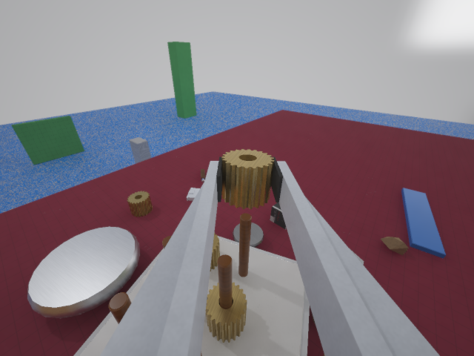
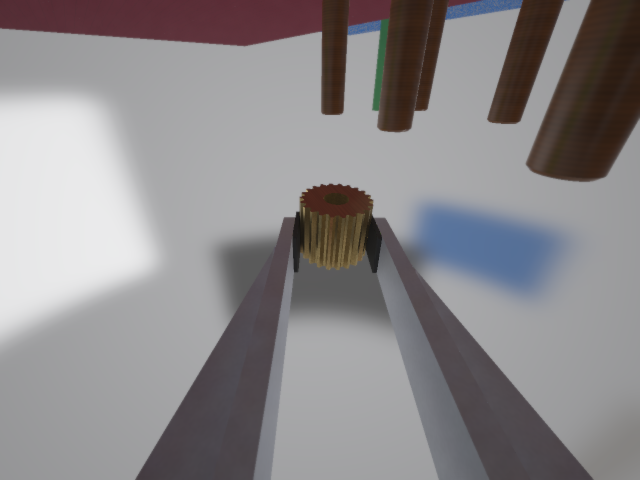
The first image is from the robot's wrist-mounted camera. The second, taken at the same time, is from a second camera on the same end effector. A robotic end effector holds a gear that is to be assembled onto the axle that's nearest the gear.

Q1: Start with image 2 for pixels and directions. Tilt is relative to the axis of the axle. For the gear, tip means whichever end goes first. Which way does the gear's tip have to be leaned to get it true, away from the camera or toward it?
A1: Away
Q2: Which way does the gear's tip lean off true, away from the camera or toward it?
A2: Toward
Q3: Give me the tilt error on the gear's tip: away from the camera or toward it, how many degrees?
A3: Toward the camera, 4.4°
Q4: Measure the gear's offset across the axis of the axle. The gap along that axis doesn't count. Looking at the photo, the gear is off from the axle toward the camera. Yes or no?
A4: Yes
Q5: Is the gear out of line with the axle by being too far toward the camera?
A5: Yes
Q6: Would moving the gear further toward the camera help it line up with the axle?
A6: No
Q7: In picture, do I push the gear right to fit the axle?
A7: No
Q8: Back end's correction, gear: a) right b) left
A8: a
